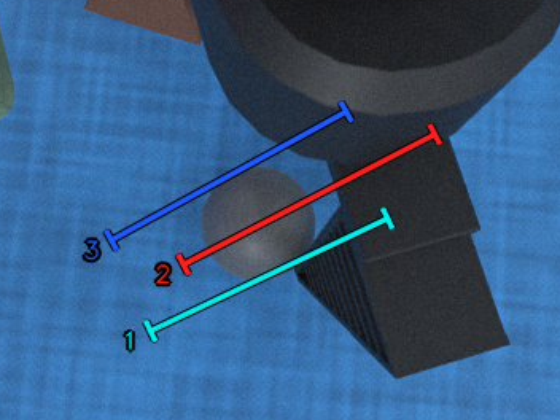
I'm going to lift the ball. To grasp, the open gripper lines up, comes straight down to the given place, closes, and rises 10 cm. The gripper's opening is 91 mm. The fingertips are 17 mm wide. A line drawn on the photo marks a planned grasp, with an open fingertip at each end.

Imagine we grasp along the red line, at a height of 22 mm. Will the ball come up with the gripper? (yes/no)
yes
